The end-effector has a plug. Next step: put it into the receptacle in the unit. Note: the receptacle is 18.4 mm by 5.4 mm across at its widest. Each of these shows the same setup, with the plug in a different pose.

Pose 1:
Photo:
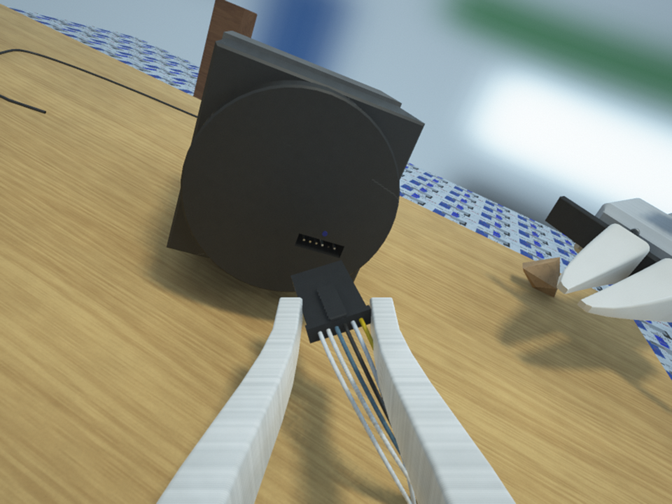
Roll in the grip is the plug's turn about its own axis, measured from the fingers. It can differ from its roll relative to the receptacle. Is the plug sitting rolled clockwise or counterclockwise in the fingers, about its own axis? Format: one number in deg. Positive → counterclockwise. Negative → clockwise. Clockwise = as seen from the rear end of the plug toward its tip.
10
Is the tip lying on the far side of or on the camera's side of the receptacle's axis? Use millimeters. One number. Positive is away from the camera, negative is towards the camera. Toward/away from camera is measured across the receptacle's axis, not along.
0.1
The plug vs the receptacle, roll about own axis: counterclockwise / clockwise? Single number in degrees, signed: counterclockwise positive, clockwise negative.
32
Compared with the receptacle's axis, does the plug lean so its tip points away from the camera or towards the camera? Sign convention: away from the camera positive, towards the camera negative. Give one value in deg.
-5
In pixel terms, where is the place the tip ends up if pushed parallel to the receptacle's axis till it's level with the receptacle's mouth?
(312, 247)
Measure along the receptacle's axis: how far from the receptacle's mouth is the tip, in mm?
19.2 mm

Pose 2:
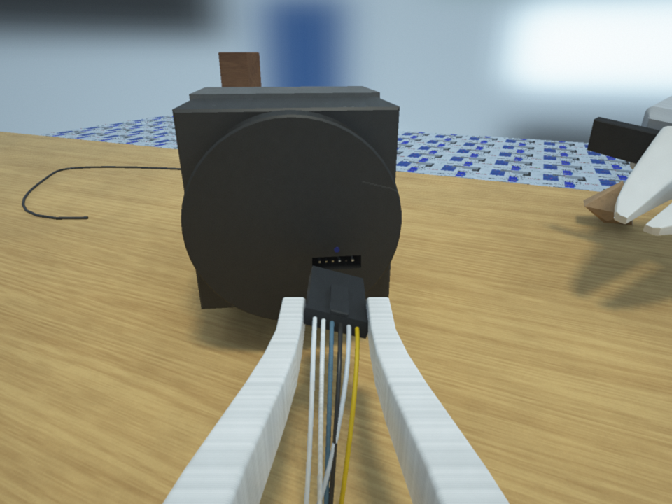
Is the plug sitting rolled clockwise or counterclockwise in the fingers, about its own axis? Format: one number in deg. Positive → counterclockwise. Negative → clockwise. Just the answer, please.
-16
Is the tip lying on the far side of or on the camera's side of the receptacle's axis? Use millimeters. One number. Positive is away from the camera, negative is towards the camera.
-0.9
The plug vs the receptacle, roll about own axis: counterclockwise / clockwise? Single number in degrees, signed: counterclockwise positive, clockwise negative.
-16
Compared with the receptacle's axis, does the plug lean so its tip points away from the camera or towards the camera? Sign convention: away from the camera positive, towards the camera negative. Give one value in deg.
2
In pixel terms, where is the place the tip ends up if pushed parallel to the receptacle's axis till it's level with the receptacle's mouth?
(332, 262)
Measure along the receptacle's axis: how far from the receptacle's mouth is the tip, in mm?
12.8 mm

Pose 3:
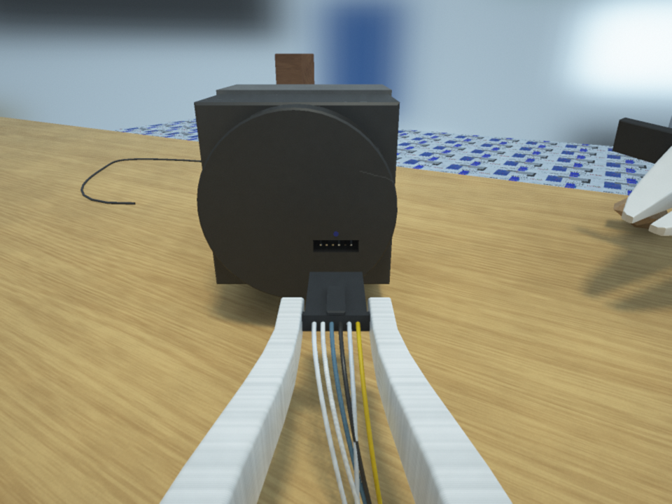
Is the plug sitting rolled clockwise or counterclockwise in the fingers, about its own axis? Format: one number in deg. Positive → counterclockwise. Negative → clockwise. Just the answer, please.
0
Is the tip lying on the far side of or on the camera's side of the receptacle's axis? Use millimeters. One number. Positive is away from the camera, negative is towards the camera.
0.0
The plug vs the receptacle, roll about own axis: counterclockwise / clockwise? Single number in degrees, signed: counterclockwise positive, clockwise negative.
0
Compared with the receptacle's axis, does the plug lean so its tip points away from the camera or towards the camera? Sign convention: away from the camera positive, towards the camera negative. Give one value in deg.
0
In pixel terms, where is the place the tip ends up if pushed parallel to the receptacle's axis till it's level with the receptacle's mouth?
(335, 246)
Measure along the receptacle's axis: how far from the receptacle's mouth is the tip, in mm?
27.5 mm

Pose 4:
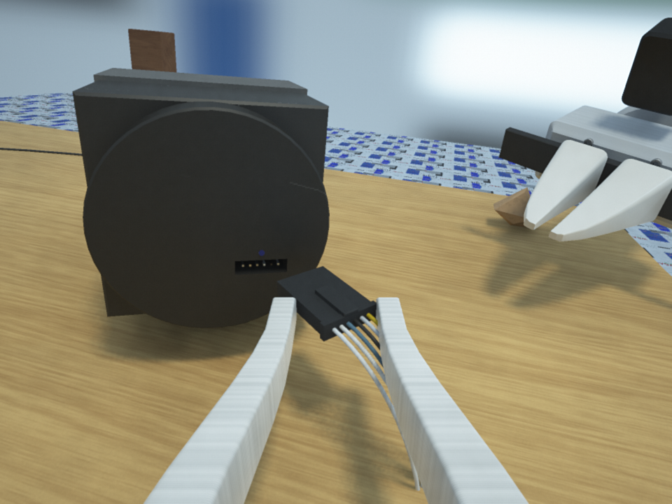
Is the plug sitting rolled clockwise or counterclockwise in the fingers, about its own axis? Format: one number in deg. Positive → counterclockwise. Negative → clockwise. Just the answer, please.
-2
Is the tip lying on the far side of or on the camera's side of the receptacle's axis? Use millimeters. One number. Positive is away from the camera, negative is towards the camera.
3.0
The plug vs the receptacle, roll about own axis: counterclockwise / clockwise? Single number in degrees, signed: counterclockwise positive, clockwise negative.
5
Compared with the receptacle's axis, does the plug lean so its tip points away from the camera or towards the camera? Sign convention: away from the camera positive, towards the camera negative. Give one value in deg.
-7
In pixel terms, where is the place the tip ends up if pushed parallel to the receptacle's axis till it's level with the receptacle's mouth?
(293, 263)
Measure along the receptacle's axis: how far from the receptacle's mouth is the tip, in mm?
12.2 mm

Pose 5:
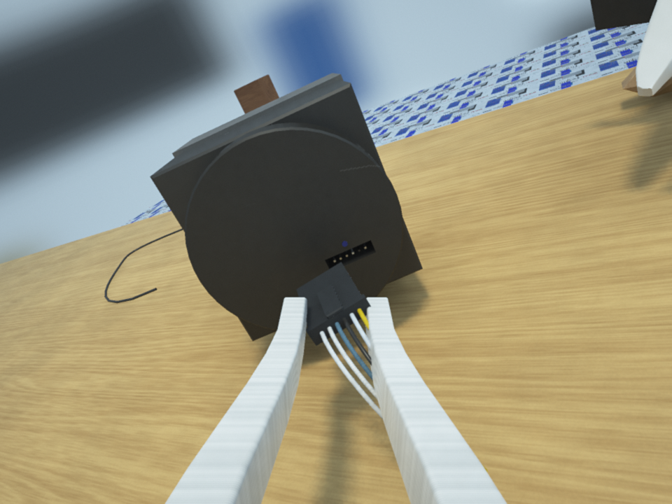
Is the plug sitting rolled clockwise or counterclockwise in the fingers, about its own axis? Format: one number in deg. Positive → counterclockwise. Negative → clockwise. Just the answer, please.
29
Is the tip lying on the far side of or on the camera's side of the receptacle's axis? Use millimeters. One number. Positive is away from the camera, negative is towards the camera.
1.5
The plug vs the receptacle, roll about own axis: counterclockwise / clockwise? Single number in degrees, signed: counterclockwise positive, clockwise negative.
5
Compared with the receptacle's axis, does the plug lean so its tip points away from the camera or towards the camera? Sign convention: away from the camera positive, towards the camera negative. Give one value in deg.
0
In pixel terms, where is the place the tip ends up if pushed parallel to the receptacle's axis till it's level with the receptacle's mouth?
(320, 266)
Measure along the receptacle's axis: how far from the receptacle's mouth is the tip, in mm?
11.6 mm

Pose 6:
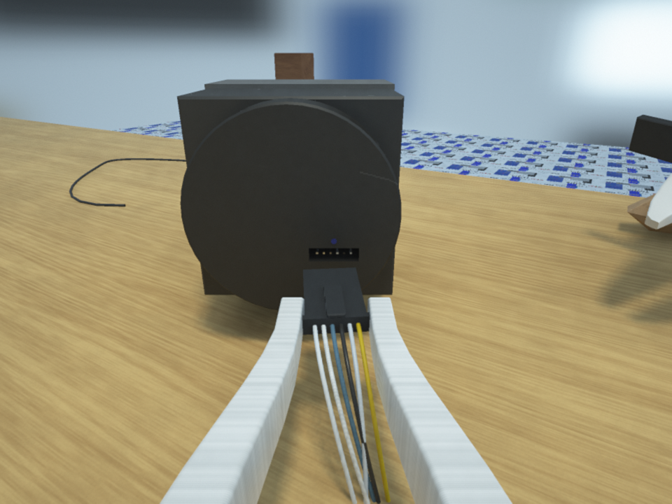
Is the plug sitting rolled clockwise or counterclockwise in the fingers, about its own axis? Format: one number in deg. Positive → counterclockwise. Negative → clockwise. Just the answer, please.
0
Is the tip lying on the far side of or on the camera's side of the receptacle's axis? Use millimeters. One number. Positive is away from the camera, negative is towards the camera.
2.0
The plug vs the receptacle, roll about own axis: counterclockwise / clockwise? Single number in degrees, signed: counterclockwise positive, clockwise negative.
0
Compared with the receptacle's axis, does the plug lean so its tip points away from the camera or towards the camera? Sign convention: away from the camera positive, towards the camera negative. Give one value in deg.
-4
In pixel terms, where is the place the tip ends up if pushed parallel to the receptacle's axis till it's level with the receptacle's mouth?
(329, 259)
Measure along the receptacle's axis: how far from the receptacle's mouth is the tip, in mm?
11.9 mm

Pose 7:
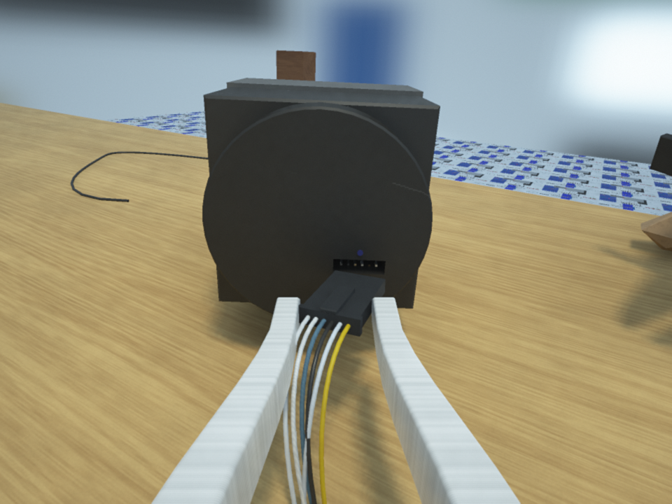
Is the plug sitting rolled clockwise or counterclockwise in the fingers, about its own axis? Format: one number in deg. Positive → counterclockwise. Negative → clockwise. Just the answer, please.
0
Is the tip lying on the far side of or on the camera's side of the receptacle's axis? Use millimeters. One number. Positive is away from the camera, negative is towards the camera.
2.4
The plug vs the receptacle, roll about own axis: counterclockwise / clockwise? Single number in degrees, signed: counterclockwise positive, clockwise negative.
3
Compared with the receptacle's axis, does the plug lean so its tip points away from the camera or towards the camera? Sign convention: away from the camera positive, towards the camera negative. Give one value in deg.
4
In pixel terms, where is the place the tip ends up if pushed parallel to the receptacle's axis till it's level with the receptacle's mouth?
(359, 273)
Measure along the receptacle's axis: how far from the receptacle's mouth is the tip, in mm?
6.0 mm

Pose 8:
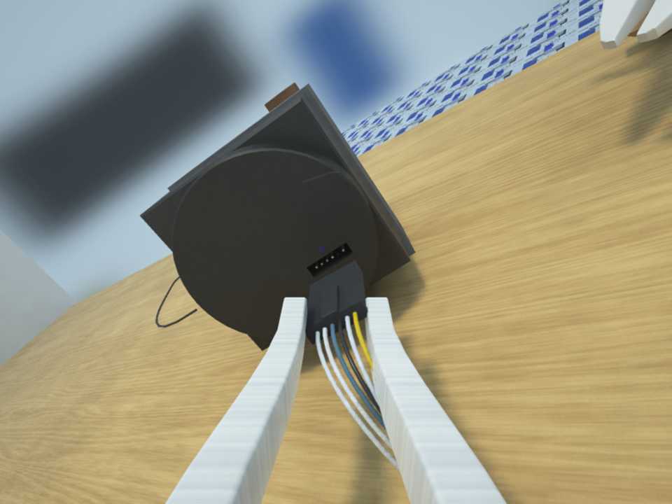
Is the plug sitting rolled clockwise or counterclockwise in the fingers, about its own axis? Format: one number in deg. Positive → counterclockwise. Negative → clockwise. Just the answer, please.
31
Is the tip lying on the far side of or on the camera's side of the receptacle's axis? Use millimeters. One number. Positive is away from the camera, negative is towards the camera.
-1.1
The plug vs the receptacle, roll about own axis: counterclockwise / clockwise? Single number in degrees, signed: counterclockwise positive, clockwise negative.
-3
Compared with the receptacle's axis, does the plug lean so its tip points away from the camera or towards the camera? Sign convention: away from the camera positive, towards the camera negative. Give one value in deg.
-1
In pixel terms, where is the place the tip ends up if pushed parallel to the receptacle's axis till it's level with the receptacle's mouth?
(334, 257)
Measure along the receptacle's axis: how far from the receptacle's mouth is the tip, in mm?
17.6 mm
